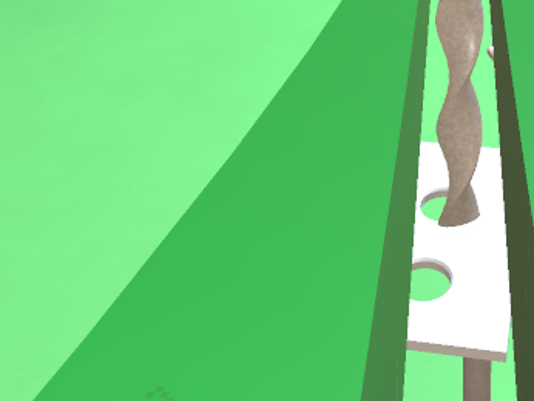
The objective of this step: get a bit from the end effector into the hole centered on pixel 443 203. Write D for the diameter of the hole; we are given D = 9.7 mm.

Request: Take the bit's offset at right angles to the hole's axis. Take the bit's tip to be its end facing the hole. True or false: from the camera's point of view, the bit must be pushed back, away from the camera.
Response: True

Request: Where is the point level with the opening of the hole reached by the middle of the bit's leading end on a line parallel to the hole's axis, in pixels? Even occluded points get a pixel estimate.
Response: (458, 227)

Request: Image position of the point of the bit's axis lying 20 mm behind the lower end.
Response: (459, 129)

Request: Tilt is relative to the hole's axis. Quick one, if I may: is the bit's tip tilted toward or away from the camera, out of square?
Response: Toward

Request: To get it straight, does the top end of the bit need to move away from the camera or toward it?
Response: Toward

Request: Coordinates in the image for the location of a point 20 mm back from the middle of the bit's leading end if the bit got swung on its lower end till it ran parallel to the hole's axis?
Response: (459, 131)

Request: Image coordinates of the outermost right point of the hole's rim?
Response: (466, 203)

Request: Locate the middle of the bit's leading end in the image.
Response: (458, 218)
